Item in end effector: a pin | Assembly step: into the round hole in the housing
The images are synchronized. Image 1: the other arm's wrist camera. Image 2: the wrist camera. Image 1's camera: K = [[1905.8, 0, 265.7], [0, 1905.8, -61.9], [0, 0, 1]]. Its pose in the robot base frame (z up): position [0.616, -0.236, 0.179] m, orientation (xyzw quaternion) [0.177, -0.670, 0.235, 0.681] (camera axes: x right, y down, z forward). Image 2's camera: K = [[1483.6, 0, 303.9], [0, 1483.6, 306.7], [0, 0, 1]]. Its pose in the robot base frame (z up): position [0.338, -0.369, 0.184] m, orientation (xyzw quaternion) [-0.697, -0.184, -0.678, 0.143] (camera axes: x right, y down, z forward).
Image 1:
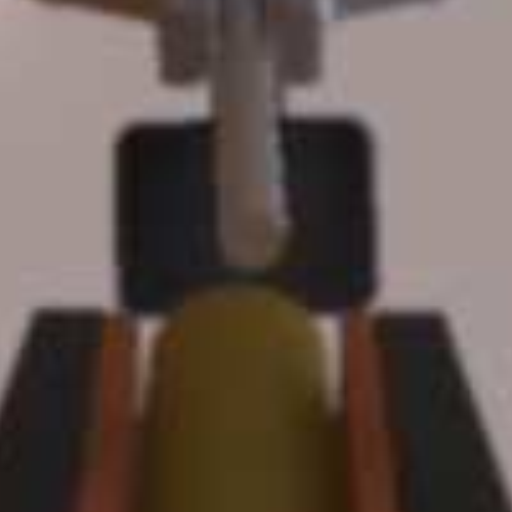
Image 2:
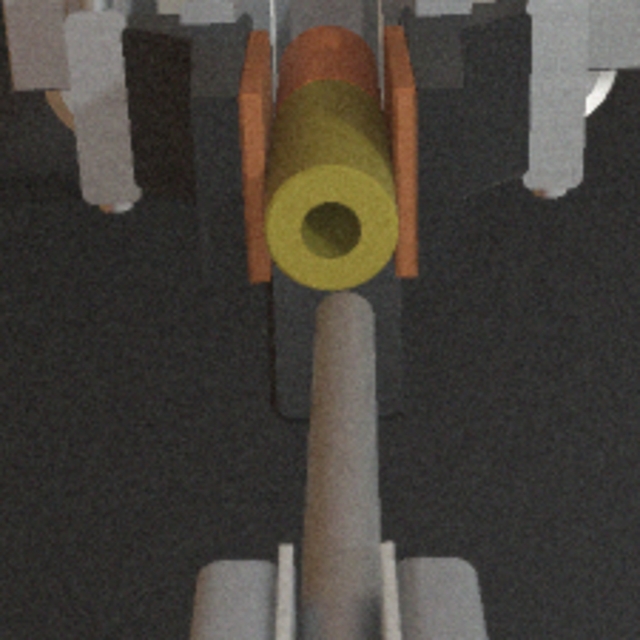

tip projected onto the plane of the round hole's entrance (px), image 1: (253, 336)

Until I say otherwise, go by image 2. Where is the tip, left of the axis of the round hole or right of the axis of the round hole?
right

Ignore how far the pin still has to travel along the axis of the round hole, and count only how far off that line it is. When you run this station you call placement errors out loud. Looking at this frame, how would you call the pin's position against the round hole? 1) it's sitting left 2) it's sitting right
2
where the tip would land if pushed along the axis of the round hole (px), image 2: (342, 252)

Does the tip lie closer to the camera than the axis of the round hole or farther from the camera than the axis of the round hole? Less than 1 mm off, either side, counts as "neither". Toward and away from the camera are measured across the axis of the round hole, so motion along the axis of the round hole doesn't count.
farther

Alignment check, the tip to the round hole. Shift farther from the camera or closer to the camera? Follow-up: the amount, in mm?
closer, 2.5 mm
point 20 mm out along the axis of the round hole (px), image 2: (332, 309)
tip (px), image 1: (252, 239)
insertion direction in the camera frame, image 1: [0.01, 0.30, -0.95]
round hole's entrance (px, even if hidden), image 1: (238, 365)
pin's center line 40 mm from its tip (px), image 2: (341, 554)
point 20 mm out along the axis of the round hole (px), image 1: (239, 249)
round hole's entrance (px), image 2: (331, 230)
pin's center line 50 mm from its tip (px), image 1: (241, 36)

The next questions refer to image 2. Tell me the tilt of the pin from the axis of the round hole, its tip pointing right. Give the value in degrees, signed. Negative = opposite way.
1
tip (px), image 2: (344, 318)
